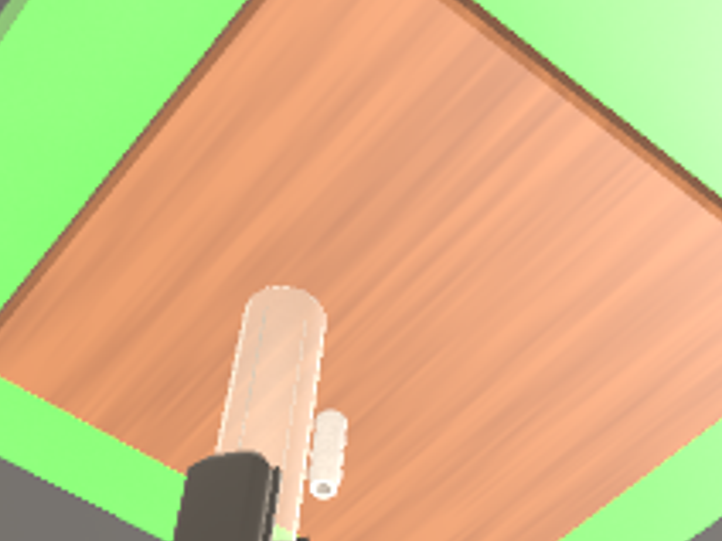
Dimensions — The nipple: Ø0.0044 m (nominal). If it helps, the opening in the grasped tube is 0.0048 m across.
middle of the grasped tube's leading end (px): [285, 316]
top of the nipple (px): [323, 489]
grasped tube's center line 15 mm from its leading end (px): [269, 406]
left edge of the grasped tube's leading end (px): [245, 310]
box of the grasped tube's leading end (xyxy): [244, 284, 325, 347]
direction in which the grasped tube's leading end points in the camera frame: [0.00, -0.68, 0.73]
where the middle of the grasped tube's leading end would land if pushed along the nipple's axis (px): [287, 303]
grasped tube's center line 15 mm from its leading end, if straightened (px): [269, 406]
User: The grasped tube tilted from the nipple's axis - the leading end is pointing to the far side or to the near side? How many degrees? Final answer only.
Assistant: 0.0 degrees
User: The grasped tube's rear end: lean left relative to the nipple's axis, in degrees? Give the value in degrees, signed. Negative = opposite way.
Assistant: 0.0
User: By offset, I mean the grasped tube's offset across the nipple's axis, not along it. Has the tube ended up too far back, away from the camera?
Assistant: No
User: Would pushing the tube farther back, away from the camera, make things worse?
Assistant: No
